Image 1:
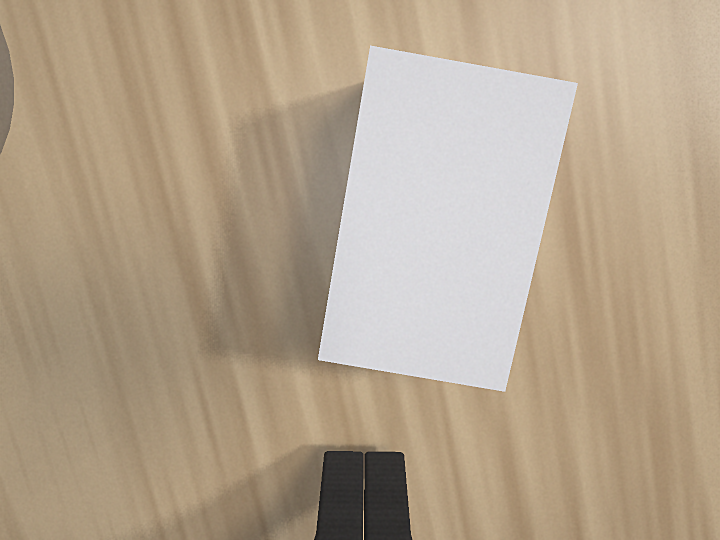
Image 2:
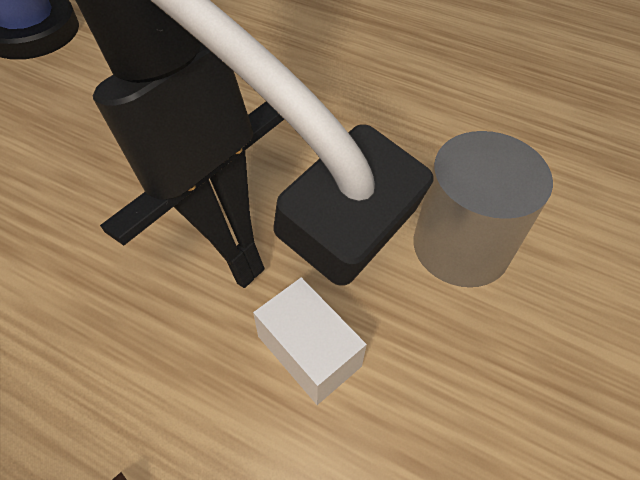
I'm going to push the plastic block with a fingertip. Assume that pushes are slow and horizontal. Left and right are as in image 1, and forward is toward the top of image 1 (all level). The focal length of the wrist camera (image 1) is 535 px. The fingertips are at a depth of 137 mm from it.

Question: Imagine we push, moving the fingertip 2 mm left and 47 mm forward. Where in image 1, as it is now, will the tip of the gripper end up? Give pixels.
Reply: [356, 282]

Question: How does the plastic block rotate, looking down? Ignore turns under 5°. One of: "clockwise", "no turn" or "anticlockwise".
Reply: clockwise

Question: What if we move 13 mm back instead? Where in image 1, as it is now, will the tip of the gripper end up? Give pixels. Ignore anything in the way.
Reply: [363, 507]
